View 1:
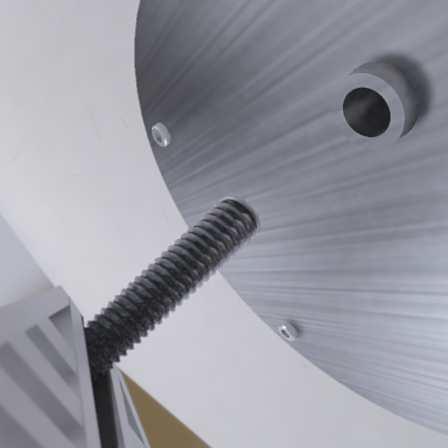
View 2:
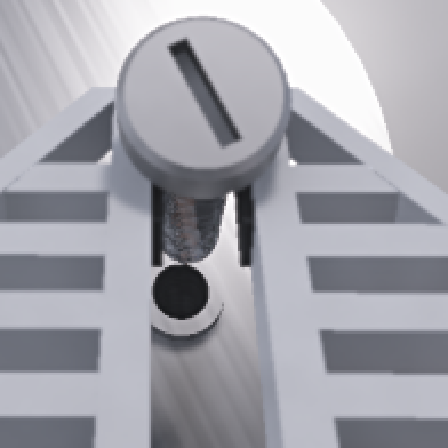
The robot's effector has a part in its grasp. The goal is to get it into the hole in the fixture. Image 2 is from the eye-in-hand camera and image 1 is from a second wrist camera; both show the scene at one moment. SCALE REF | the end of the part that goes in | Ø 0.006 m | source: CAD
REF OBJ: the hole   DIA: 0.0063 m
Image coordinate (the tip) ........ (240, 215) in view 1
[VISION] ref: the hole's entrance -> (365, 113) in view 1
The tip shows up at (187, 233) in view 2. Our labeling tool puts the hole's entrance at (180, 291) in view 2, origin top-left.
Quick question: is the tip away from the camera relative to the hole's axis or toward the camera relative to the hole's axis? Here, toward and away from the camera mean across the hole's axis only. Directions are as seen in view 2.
Toward
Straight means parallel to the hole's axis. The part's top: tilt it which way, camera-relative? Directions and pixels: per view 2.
Away from the camera.
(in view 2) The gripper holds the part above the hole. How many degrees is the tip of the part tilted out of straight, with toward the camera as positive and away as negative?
-8°
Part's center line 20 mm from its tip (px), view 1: (116, 330)
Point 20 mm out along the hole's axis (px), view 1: (228, 217)
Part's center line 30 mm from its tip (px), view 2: (199, 127)
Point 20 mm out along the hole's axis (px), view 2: (187, 219)
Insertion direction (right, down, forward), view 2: [-0.01, 0.56, 0.83]
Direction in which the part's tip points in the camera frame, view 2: [0.00, 0.44, 0.90]
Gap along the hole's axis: 19 mm
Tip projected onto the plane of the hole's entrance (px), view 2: (181, 301)
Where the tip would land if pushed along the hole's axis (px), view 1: (374, 113)
